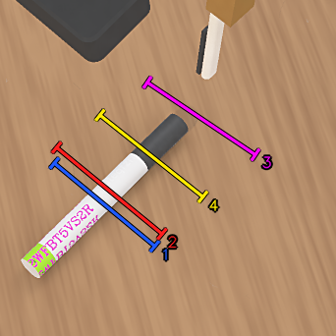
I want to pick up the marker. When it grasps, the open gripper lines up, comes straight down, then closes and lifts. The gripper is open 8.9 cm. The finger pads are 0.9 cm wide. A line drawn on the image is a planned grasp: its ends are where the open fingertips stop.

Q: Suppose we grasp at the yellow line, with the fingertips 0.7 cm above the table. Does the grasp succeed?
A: Yes
